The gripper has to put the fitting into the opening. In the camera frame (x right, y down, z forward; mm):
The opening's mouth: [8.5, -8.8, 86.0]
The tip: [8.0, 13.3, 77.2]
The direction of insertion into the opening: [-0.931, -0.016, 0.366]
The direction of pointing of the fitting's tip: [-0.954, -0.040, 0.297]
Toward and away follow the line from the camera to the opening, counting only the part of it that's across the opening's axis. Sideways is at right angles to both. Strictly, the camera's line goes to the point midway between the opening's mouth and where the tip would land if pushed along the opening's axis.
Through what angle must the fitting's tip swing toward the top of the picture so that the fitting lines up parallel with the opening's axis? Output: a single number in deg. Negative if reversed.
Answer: -1
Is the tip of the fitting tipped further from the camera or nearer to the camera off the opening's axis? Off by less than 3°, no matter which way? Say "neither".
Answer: nearer
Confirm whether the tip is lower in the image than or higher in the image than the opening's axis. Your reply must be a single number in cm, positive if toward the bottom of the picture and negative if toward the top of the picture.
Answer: 2.23
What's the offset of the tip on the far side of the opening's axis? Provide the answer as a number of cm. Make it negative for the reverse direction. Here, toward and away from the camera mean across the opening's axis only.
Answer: -0.76
